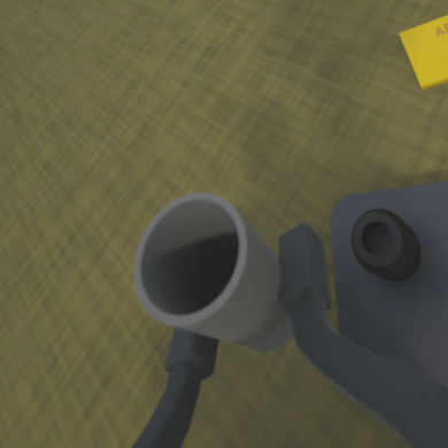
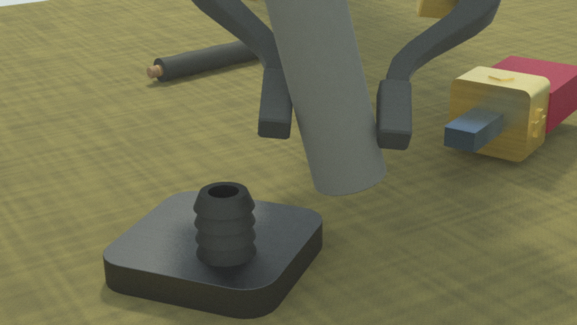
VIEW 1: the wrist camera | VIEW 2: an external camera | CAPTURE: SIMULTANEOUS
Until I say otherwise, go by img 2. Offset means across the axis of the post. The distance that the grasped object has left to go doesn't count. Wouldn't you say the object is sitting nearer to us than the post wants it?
No

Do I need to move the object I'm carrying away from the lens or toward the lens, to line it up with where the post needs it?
I need to move it toward the lens.

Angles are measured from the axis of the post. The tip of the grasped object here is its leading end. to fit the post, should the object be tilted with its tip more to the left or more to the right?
left

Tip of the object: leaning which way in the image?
Right

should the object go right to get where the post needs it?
no

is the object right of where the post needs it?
yes

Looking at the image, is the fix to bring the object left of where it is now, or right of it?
The fix is to bring it left.
